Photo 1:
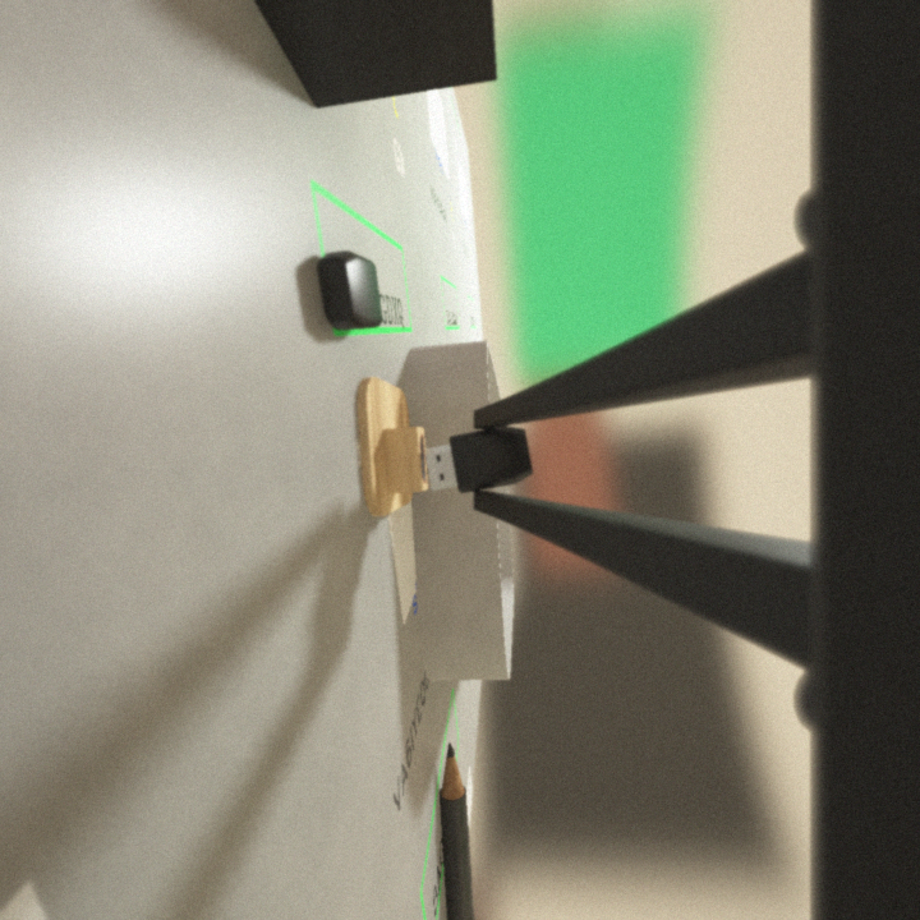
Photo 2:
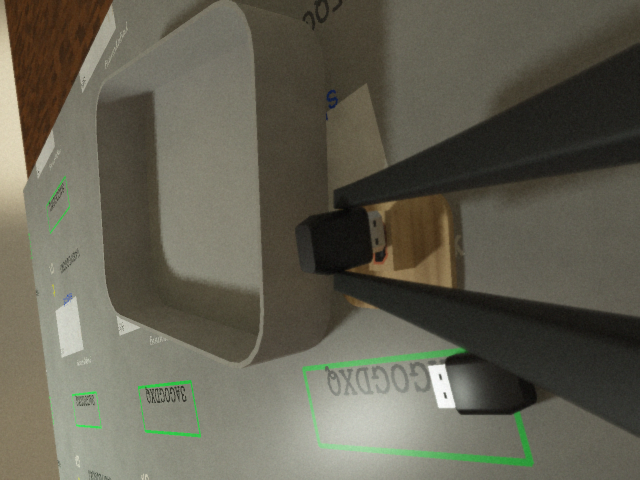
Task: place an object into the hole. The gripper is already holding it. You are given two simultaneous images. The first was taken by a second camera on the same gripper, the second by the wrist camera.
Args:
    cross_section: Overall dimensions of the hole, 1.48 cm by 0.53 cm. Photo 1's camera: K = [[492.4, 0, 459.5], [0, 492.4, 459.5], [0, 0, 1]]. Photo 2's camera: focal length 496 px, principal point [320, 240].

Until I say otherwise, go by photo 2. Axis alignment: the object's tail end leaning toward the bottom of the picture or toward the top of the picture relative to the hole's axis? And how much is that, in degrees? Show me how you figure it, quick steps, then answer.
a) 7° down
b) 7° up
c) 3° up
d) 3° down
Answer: Tip at [379, 230]
30 mm back along its center line: [313, 246]
If it were straight, that would be at [312, 235]
The difference has a component of 11.2 px toward the bottom of the picture
At about 3.26 px/mm, that's 11.2 / 3.26 = 3.4 mm
Its tail end leans asin(3.4 / 30) = 7° that way, so its tip points toward the top of the picture
So: a
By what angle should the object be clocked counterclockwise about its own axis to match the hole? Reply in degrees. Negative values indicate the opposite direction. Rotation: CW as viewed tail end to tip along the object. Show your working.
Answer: Across its tip, its midline runs from [376, 210] to [381, 250]
Matched to the hole, that would run from [376, 210] to [382, 250]
So it's rolled about 2° clockwise
So: 2
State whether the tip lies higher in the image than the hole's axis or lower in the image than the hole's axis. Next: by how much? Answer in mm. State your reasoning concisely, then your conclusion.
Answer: Tip at [379, 230], hole at [379, 241]
Gap along the axis ≈ 2.2 mm
Pushed straight in, it lands at [383, 230]
Its miss has a component of 10.4 px toward the top of the picture
Scale that way ≈ 2.85 px/mm
Offset = 10.4 / 2.85 = 3.6 mm
So: 3.6 mm higher
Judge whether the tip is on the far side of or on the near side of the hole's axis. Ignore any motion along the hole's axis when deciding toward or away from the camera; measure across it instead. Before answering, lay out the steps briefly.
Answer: Photo 2: tip at [379, 230], hole at [379, 241]
Photo 1: tip at [428, 469], hole at [422, 458]
Let g be the gap along the axis, d the offset away from photo 2's camera, and s the offset downward in photo 2
s ≈ -3.7 mm
In photo 2 it looks -0.3 mm out along the axis: 0.68 g + 0.73 d + 0.01 s = -0.3
In photo 1 it looks 1.7 mm out along the axis: 0.98 g + 0.19 d - 0.01 s = 1.7
Solving: g = 2.2 mm, d = -2.4 mm
So: near side
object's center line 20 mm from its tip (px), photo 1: [488, 458]
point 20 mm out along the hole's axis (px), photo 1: [482, 454]
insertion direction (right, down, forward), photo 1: [-0.99, 0.07, 0.12]
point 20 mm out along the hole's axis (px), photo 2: [337, 245]
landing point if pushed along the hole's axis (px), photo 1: [422, 470]
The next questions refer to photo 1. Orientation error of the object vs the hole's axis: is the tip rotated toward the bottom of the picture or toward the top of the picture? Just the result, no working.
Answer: down
